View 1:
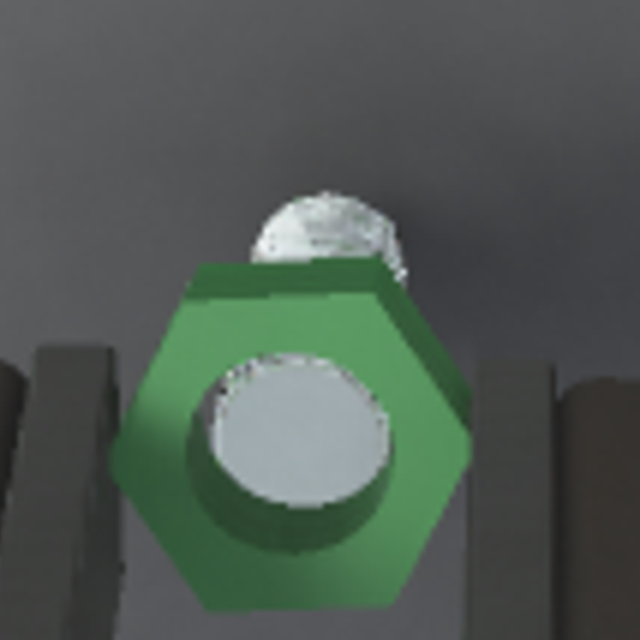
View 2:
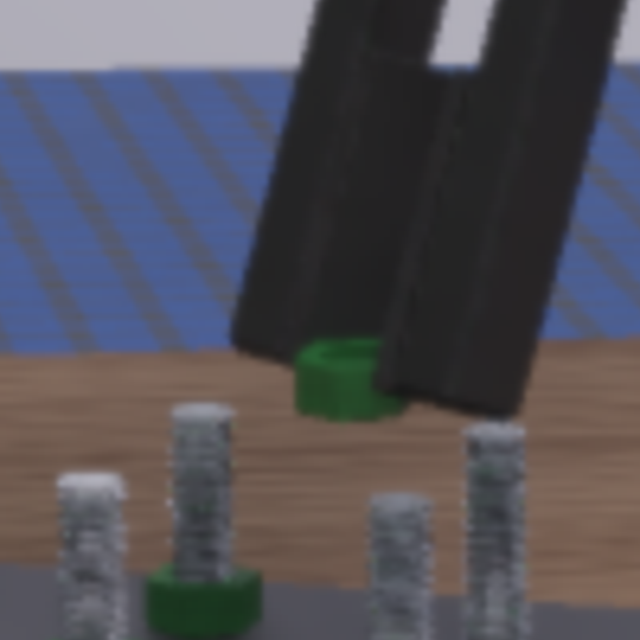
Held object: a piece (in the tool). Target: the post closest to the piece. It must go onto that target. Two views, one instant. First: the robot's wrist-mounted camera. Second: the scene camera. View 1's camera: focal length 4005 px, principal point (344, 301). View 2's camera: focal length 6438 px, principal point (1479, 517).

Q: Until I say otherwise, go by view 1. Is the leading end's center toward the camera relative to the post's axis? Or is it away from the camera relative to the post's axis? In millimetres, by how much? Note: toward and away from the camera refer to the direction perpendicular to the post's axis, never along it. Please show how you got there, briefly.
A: View 1: leading end at (301, 409), post at (299, 445)
View 2: leading end at (357, 409), post at (399, 500)
Let g be the gap along the axis, d the offset away from view 1's camera, and s the offset to the right in view 1
s ≈ -0.1 mm
In view 1 it looks -1.1 mm out along the axis: 0.33 g + 0.94 d = -1.1
In view 2 it looks 8.2 mm out along the axis: 0.97 g + 0.11 d + 0.2 s = 8.2
Solving: g = 9.0 mm, d = -4.3 mm
=> toward, 4.3 mm
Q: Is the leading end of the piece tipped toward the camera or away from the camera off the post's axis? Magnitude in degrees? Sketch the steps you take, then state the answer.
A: Leading end at (301, 409)
10 mm back along its center line: (276, 502)
If it were straight, that would be at (282, 519)
The difference has a component of 15.8 px toward the camera
At about 33.11 px/mm, that's 15.8 / 33.11 = 0.5 mm
Its tail end leans asin(0.5 / 10) = 3° that way, so its leading end points away from the camera
=> away, 3°
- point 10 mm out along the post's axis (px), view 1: (281, 549)
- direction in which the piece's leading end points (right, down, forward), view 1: [0.06, -0.24, 0.97]
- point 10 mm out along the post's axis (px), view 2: (398, 392)
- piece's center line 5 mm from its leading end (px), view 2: (355, 355)
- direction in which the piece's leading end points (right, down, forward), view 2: [-0.01, 0.96, 0.28]
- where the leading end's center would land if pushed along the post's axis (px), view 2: (357, 506)
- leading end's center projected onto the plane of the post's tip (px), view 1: (316, 323)
